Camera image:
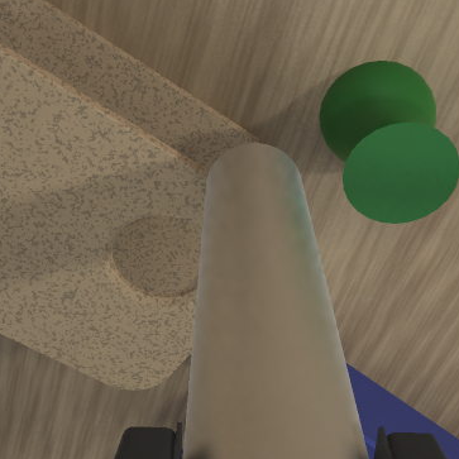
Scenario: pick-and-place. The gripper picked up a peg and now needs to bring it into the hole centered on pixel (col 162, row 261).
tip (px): (254, 188)
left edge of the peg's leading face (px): (206, 184)
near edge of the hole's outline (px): (163, 219)
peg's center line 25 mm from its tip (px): (257, 233)
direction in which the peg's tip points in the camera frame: [-0.02, -0.38, 0.93]
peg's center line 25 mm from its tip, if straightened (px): (256, 245)
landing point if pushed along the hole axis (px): (253, 180)

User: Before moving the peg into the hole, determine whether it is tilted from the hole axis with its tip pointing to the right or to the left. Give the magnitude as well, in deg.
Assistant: 0°

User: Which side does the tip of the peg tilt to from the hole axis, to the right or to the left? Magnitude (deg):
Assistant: 0°

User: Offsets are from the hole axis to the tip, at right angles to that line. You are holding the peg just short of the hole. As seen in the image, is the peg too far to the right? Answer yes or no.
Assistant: Yes

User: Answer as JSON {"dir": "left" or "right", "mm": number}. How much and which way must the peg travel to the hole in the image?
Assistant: {"dir": "left", "mm": 23.4}

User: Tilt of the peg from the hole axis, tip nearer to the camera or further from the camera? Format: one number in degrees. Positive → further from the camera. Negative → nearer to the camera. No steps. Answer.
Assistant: 8

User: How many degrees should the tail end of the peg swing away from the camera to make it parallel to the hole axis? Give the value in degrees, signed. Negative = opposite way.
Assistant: 8

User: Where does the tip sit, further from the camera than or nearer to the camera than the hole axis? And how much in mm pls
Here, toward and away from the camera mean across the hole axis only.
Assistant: 29.0 mm nearer

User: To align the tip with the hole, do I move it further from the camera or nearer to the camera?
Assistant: further
